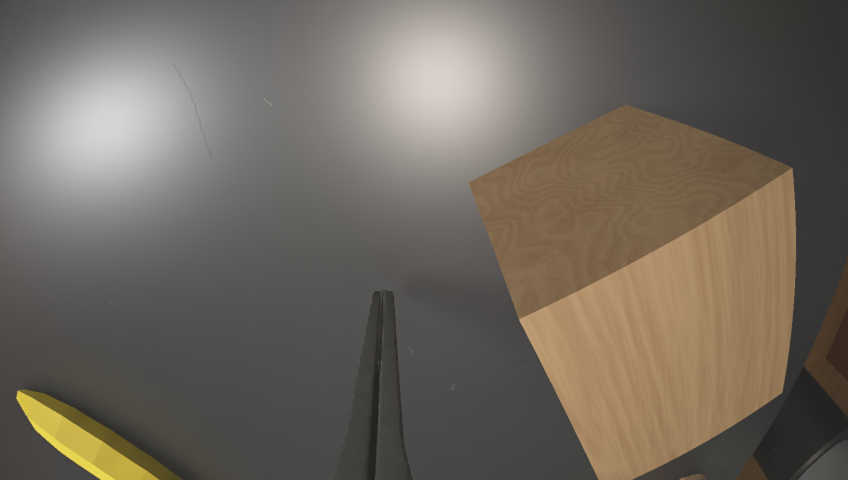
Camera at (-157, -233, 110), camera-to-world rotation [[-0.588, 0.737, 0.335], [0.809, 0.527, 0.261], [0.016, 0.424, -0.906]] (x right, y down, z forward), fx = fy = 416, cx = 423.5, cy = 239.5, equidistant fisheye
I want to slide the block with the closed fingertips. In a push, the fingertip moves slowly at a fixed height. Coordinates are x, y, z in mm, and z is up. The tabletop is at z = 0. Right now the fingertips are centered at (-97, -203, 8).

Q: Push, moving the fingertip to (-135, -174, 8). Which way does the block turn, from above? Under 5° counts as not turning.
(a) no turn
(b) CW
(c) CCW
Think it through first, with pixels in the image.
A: The push goes from (384, 296) to (542, 254).
In the image, it goes mostly right.
The center of mass is at (629, 284). Projected to the push's height, it's at (594, 241).
The push's line passes through the center of mass.
Pushing right, through the center of mass, slides it with almost no turn.
Answer: a

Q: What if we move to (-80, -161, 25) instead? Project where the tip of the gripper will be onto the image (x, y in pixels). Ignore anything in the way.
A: (460, 426)

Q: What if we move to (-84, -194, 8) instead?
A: (382, 338)

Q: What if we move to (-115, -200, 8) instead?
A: (428, 259)

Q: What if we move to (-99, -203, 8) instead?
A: (387, 292)

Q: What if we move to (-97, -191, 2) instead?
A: (416, 304)
